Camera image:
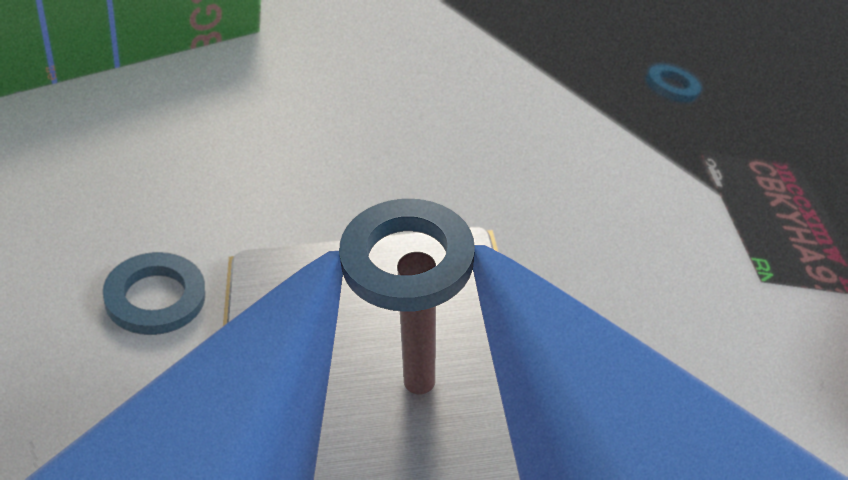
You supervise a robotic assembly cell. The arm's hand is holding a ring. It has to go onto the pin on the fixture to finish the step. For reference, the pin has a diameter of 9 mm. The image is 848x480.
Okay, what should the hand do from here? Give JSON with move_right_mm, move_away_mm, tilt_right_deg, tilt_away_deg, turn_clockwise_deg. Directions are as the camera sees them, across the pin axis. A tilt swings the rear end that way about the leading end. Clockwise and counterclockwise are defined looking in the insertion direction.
{"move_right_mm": 2.0, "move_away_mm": 1.8, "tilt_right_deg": 0, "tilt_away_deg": 0, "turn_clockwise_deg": 0}
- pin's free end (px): (416, 265)
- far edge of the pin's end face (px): (416, 251)
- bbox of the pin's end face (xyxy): [397, 251, 436, 280]
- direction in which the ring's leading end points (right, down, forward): [0.01, 0.69, 0.73]
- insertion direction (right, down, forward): [0.01, 0.69, 0.73]
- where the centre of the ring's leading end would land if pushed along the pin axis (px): (408, 271)
